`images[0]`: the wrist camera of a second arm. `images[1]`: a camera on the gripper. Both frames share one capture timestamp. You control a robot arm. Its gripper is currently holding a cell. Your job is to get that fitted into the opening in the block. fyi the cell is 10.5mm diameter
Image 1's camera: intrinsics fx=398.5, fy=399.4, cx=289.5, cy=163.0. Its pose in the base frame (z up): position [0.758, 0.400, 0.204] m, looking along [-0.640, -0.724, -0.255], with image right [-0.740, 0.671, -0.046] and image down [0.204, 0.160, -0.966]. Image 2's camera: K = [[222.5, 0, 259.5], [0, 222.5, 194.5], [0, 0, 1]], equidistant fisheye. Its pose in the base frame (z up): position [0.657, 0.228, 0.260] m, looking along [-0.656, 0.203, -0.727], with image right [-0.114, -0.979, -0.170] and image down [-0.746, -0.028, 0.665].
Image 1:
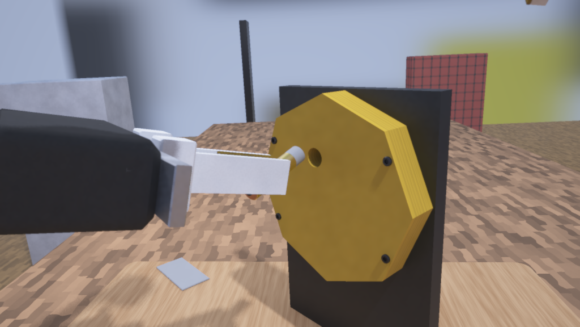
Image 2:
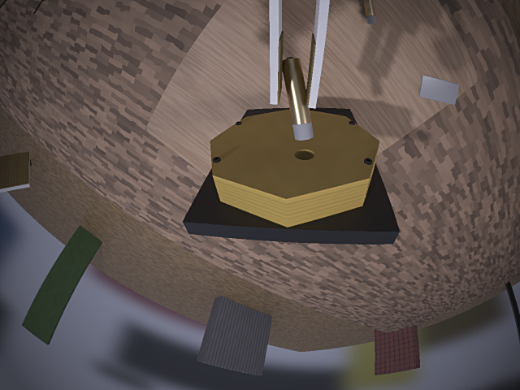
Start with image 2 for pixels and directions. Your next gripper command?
Swing the cell's tail end 8° right and 16° closer to the camera, pivoting on its tip. Move the cell 0.5 cm farther from the camera. Then push it straight in.
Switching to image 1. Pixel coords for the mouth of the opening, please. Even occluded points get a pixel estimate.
(314, 157)
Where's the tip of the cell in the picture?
(298, 153)
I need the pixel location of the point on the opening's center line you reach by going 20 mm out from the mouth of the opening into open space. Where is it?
(290, 164)
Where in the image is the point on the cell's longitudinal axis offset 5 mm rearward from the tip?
(293, 157)
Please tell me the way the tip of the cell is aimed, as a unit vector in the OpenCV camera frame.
[0.60, -0.48, 0.64]
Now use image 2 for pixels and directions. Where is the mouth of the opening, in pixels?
(304, 154)
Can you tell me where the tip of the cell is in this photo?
(304, 138)
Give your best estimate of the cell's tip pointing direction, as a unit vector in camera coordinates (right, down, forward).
[0.20, 0.90, 0.40]
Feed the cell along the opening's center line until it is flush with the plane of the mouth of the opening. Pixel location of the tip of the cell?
(304, 159)
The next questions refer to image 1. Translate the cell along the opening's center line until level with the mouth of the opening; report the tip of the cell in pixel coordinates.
(314, 149)
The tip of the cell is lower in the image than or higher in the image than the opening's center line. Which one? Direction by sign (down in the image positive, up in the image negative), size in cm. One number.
-0.5
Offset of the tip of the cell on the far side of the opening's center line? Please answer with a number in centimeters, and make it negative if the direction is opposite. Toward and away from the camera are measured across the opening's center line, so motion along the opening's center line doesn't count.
-0.2
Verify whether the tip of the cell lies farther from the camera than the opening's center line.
no
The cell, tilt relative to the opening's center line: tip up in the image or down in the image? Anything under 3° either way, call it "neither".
up
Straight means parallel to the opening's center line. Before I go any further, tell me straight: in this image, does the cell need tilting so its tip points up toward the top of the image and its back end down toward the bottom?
No
